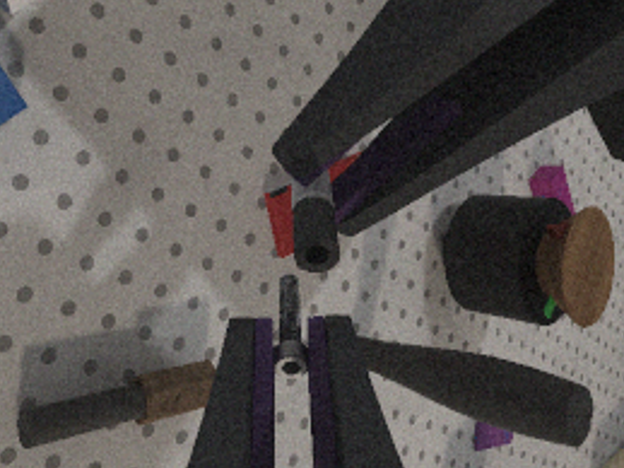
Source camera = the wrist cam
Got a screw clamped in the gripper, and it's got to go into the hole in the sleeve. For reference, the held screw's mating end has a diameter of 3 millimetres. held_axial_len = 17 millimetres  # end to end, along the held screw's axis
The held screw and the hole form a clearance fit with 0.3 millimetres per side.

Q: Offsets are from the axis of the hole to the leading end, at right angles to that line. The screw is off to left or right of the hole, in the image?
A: Left

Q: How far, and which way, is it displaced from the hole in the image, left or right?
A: 4.4 mm left

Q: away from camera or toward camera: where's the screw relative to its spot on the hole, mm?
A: away from camera, 3.2 mm
